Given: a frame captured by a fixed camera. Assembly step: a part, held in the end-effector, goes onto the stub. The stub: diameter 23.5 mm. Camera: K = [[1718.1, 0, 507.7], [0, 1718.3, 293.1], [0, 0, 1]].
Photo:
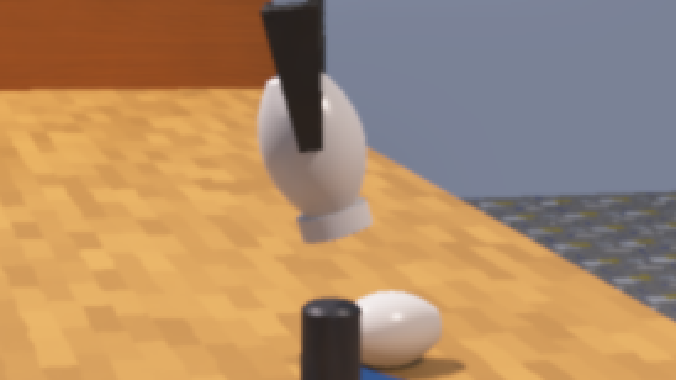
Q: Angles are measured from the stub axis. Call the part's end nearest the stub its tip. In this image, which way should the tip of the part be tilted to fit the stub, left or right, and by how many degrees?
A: Left, 17 degrees

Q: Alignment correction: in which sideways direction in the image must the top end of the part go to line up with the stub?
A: Right

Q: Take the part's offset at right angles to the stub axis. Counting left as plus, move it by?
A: 1.9 mm
